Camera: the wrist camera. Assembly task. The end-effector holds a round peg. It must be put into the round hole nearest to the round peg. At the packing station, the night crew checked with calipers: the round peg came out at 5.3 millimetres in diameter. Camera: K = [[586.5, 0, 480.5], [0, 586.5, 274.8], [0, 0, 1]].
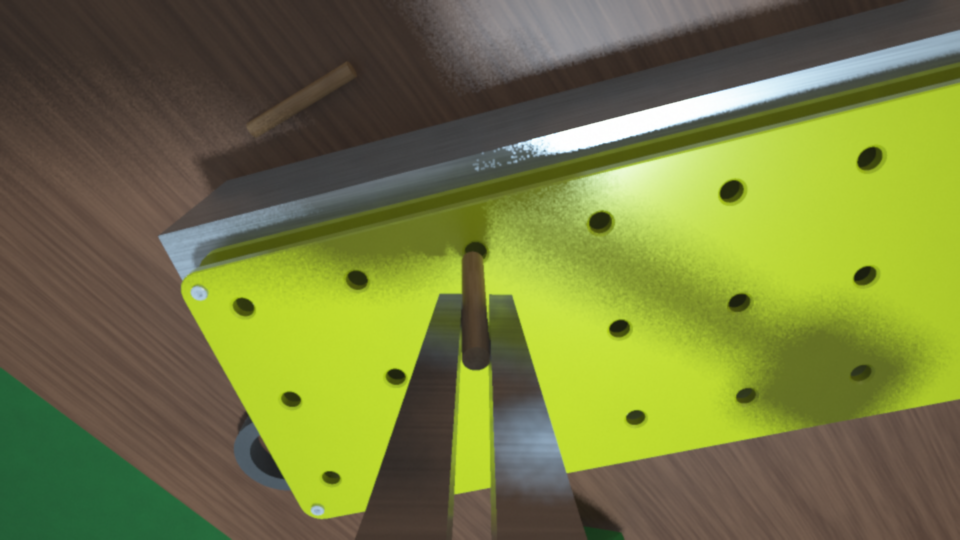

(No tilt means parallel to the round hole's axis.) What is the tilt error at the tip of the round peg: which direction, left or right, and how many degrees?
Left, 2°

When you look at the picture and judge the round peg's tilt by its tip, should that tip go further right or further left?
The tip should go further right.

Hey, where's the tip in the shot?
(472, 261)

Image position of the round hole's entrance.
(475, 253)

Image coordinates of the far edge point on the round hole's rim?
(475, 263)

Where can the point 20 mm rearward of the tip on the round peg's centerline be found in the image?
(474, 304)

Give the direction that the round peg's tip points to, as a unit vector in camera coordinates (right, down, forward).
[-0.03, -0.47, 0.88]

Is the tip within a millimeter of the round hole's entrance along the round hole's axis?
No

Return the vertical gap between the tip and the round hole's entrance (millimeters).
4

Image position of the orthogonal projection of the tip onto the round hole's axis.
(475, 261)

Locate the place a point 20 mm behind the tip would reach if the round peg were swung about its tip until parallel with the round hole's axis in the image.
(471, 302)

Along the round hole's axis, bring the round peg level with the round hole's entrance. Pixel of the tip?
(472, 253)
